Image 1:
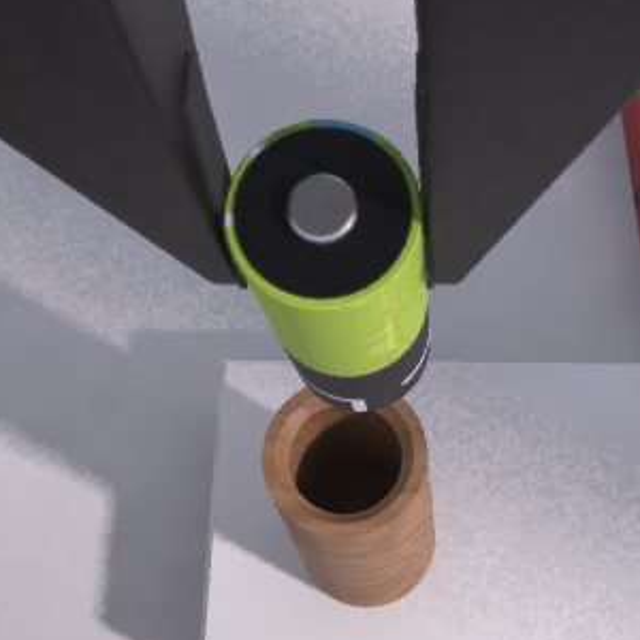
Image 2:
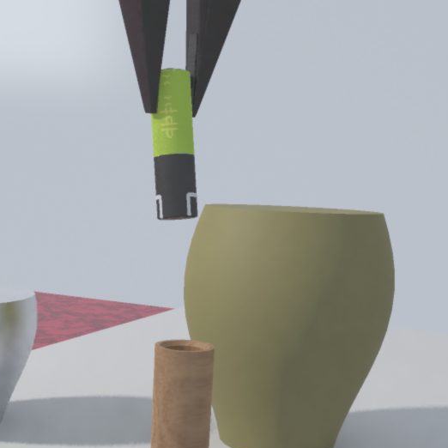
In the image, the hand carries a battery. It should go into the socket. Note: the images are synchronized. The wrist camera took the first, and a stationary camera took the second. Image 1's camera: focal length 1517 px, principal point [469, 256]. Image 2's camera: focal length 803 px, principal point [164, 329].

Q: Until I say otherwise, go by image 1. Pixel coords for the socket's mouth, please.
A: [344, 455]
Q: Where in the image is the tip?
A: [361, 343]
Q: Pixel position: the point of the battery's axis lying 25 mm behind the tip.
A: [345, 289]
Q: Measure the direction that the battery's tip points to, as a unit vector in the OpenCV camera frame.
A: [-0.01, 0.24, 0.97]
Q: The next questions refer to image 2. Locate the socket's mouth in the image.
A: [184, 345]
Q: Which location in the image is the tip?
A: [177, 218]
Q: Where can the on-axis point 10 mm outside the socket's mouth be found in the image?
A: [186, 318]
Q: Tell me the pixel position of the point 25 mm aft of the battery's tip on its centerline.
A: [173, 146]
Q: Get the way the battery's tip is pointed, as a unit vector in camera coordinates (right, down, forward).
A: [0.06, 1.00, 0.07]
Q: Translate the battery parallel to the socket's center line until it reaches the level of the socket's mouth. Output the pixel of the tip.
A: [171, 346]
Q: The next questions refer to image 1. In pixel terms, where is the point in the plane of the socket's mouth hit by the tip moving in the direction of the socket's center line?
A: [384, 461]
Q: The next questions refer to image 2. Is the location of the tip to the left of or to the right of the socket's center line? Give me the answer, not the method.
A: Left
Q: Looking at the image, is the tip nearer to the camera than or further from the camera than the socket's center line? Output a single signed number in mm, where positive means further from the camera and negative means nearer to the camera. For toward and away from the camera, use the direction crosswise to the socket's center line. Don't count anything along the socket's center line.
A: -3
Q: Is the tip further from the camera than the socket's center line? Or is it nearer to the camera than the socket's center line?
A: Nearer
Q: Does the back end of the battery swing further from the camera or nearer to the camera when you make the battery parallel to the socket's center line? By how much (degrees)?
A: 6.6° nearer
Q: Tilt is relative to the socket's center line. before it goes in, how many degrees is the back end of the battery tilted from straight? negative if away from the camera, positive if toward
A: -6.6°
